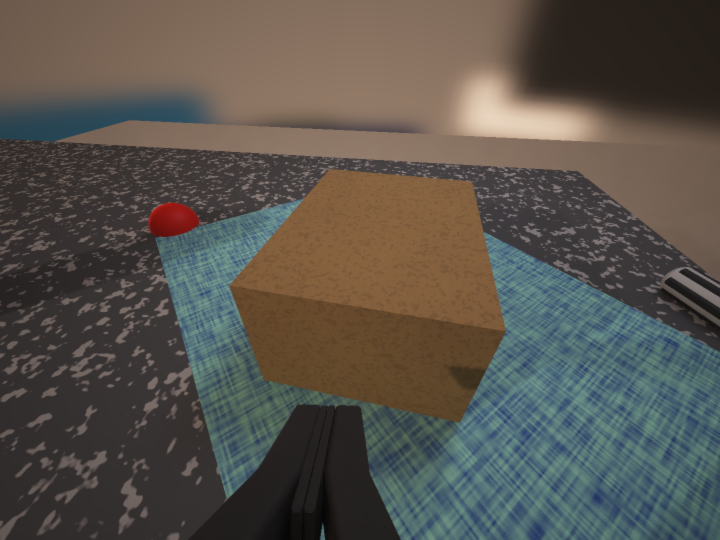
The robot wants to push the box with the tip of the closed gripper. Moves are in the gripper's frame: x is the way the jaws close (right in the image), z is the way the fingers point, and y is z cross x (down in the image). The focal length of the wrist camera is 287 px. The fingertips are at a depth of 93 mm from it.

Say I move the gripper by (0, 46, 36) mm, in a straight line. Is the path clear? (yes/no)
yes

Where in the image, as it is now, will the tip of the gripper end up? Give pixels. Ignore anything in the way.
(335, 483)

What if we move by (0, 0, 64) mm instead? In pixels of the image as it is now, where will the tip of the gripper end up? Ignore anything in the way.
(341, 361)

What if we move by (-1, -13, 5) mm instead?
(327, 381)

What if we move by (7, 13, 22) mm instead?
(351, 428)
